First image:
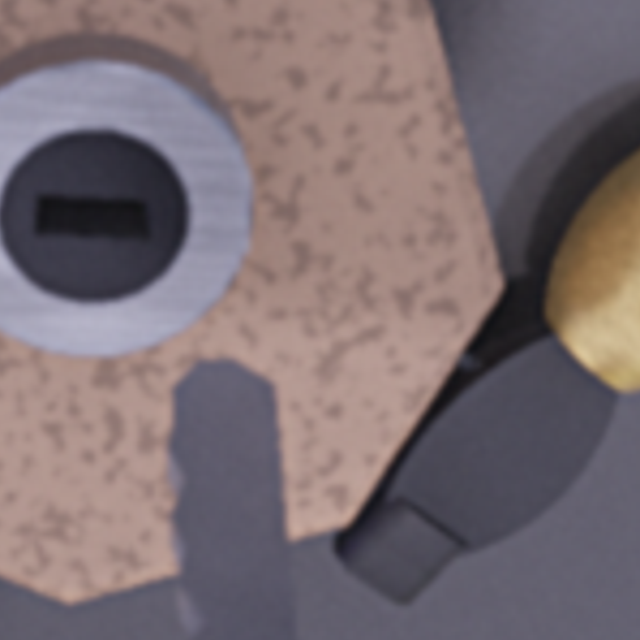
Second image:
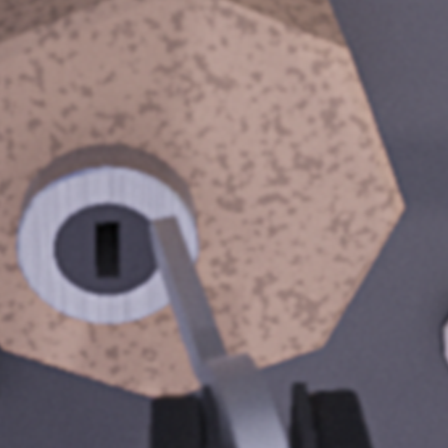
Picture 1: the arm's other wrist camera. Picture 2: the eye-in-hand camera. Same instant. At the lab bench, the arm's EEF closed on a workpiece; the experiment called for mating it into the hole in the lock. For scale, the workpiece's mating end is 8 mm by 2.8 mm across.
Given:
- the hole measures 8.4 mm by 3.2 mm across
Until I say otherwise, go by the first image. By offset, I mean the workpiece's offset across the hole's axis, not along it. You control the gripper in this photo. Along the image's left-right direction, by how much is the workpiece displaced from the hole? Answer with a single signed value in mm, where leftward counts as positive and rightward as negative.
-7.4 mm
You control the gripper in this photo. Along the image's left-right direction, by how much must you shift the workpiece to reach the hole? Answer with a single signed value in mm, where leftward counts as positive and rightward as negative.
+7.4 mm
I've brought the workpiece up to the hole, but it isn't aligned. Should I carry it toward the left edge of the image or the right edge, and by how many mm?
The left edge, 7.4 mm
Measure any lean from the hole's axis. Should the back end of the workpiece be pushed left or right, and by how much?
Right, 3°
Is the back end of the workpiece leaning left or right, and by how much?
Left, 3°
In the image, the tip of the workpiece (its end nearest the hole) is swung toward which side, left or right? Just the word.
right
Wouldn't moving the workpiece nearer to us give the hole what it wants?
Yes
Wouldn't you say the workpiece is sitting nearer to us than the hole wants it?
No
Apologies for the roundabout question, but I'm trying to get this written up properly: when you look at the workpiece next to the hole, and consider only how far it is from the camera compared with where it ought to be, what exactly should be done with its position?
Move it closer to the camera
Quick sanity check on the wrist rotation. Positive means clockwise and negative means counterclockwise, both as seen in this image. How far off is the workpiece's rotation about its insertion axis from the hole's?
-7°
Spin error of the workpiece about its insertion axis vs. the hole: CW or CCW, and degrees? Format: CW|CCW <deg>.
CCW 7
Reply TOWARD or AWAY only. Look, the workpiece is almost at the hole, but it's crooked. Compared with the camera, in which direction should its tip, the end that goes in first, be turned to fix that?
AWAY
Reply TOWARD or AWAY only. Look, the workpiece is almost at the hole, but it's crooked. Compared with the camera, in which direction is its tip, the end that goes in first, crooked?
TOWARD
